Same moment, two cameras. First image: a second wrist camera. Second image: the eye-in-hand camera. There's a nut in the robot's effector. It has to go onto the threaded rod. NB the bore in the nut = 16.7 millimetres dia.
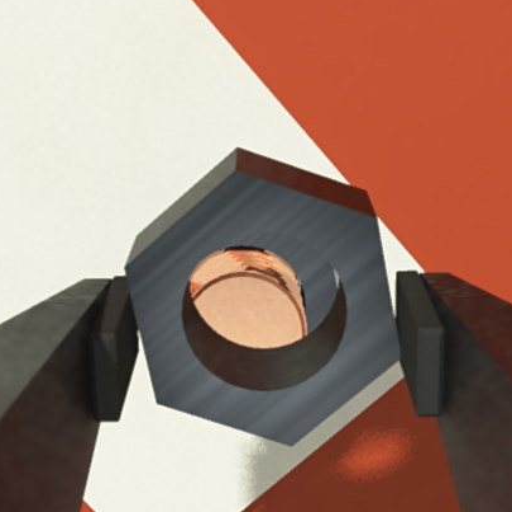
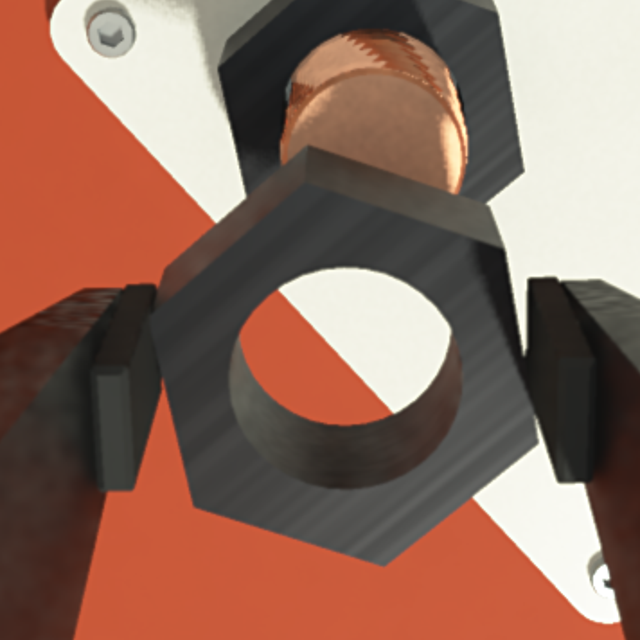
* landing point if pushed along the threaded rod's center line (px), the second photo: (345, 274)
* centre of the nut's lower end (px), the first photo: (263, 276)

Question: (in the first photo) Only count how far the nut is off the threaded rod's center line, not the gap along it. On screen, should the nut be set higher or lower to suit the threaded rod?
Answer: lower
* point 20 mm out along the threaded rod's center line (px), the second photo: (377, 231)

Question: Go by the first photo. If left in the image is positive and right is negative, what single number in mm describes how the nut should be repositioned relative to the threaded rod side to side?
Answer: +2 mm

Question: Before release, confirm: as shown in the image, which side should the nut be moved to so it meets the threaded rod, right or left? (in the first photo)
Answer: Left
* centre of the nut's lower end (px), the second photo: (344, 325)
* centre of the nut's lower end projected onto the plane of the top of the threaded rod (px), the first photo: (262, 254)
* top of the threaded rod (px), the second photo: (374, 160)
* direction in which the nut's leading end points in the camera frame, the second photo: [0.00, -0.30, 0.95]
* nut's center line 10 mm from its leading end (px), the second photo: (345, 365)
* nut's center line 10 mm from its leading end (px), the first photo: (264, 303)
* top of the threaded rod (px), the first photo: (243, 334)

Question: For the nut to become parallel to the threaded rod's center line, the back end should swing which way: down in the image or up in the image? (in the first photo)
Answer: up

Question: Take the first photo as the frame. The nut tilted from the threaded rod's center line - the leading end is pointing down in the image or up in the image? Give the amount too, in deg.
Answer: 3.2° up
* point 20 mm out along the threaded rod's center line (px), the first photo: (242, 383)
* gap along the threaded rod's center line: 13 mm

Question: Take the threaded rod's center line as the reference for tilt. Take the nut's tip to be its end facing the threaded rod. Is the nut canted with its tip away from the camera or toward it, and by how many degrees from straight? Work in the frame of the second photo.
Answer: Tip away from the camera, 3.2°

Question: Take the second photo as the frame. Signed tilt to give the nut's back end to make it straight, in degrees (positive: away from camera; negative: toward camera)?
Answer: +3.2°

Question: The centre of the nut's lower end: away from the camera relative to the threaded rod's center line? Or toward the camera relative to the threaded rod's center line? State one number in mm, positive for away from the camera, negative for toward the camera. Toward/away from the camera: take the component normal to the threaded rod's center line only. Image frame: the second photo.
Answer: 10
